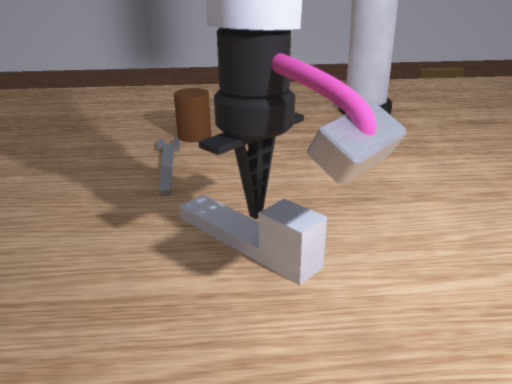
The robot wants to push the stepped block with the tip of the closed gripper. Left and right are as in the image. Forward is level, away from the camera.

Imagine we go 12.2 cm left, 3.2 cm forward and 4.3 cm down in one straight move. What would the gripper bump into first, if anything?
The table
